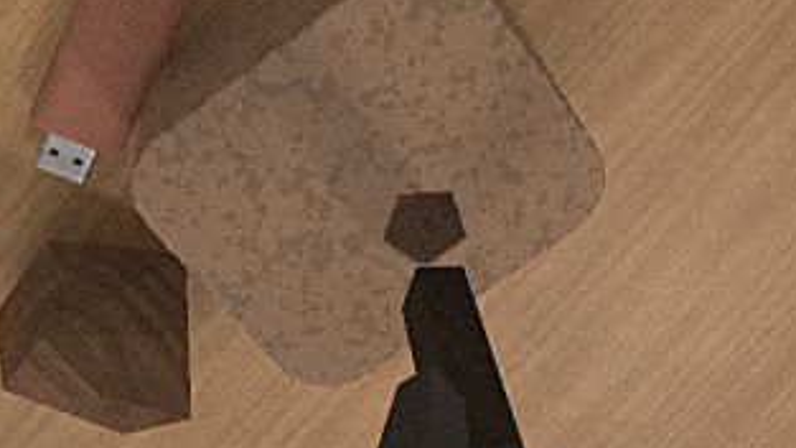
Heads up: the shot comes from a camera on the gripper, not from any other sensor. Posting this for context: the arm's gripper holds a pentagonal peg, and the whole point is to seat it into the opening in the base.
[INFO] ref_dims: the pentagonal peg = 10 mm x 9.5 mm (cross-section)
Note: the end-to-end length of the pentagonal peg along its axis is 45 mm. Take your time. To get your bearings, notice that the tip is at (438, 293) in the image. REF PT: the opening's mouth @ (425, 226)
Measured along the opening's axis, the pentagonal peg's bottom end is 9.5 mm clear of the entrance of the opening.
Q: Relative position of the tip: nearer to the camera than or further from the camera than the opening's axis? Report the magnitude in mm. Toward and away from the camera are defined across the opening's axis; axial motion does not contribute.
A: 5.5 mm further
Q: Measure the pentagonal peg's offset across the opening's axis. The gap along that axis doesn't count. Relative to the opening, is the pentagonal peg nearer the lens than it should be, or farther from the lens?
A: Farther
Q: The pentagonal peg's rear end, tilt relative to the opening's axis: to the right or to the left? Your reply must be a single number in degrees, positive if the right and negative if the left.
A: -0.1
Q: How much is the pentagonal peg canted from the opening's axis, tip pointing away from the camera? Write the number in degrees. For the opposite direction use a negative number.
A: 0.1
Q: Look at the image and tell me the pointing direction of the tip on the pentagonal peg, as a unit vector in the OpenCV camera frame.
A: [-0.16, -0.40, 0.90]
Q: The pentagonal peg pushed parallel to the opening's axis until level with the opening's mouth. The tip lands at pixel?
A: (429, 262)
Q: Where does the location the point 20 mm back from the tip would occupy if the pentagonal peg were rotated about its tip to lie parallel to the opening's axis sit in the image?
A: (460, 368)
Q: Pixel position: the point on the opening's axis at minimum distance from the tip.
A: (434, 255)
